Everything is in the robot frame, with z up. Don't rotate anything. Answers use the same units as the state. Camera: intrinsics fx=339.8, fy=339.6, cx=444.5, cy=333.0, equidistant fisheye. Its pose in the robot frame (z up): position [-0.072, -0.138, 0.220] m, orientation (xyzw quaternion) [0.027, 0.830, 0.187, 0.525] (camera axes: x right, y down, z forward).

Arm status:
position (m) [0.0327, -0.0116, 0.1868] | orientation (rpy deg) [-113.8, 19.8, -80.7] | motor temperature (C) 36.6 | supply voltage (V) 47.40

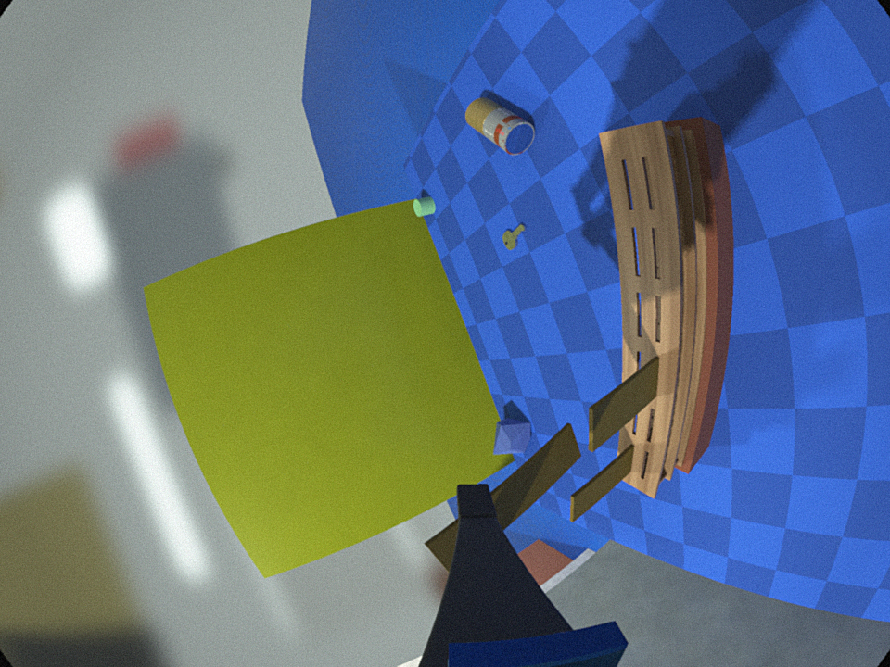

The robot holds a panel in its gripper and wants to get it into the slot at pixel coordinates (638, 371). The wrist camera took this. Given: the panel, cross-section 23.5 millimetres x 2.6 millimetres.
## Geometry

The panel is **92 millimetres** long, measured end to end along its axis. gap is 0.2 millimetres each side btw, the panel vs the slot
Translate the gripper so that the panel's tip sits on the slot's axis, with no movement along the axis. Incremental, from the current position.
[-0.0128, -0.0251, 0.0000]
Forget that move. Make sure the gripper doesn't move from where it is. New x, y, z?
[0.0327, -0.0116, 0.1868]
